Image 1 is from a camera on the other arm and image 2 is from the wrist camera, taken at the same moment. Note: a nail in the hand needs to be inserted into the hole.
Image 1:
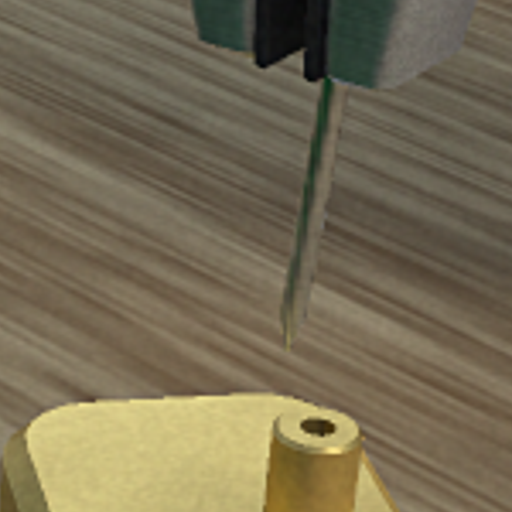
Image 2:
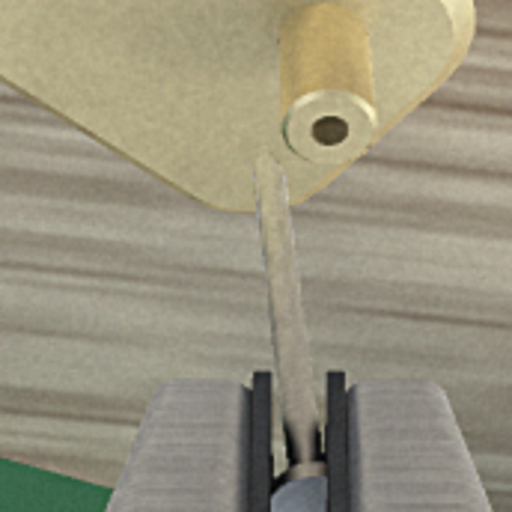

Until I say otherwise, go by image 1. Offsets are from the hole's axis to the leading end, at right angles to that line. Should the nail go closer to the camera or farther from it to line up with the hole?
Closer
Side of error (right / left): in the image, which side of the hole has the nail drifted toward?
Left
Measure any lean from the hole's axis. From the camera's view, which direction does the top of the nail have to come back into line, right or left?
Left
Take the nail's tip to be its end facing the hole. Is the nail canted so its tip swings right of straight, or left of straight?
Left
